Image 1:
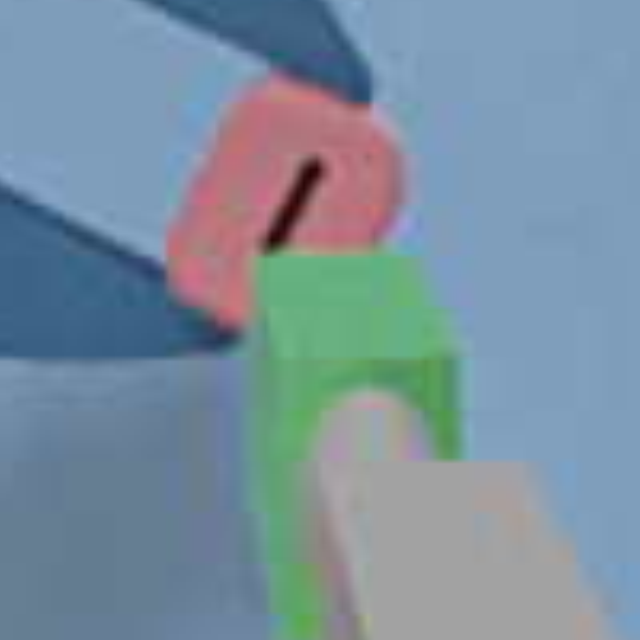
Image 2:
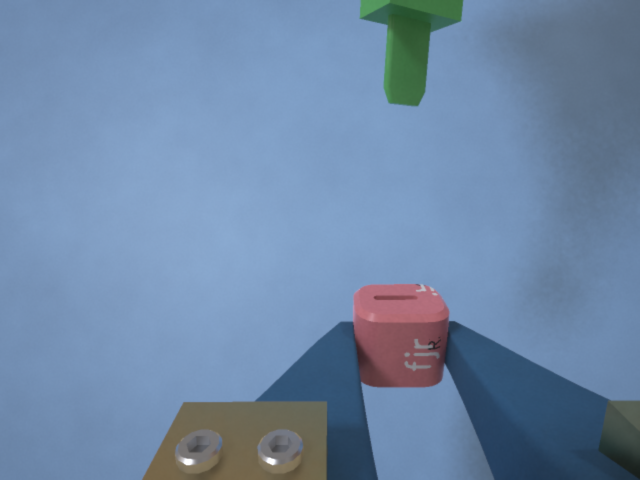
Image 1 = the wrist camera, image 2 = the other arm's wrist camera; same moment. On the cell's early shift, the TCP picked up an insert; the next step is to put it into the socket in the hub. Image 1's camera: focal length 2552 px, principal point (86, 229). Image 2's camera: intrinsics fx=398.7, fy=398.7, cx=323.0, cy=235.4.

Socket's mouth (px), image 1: (291, 211)
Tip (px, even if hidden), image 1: (304, 309)
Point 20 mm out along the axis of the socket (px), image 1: (287, 248)
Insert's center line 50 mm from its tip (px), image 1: (402, 606)
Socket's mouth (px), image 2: (395, 297)
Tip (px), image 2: (403, 104)
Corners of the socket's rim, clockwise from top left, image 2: (373, 295), (416, 295), (418, 299), (374, 299)
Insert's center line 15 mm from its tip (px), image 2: (409, 23)
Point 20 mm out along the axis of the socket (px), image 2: (399, 214)
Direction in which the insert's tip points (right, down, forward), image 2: [-0.04, 0.98, 0.20]
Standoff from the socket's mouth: 42.2 mm
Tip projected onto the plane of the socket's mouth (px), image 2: (394, 294)
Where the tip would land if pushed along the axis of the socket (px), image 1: (308, 219)

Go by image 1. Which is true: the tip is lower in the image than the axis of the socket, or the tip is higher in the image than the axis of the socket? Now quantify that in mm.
Lower, 0.7 mm

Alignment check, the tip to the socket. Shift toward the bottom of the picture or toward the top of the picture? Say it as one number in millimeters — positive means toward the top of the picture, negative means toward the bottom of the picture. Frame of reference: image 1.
0.7

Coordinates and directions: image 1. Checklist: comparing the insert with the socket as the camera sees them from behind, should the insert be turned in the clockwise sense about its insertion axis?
Yes

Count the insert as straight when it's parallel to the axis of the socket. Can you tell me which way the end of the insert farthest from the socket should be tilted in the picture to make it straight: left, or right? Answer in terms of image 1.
Left

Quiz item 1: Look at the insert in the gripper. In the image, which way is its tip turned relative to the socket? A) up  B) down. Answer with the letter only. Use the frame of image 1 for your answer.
A

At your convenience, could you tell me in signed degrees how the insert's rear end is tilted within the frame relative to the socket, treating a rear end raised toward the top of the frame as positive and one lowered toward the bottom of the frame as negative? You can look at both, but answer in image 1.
-7°

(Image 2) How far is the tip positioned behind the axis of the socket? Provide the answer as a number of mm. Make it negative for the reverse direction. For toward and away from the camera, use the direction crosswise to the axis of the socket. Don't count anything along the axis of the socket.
1.5

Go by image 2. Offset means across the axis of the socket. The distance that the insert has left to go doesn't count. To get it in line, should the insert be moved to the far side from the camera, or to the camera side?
To the camera side, 1.5 mm.

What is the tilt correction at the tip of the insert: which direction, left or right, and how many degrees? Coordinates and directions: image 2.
Right, 2°

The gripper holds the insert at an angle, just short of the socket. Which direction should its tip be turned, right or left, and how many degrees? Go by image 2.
Right, 2 degrees
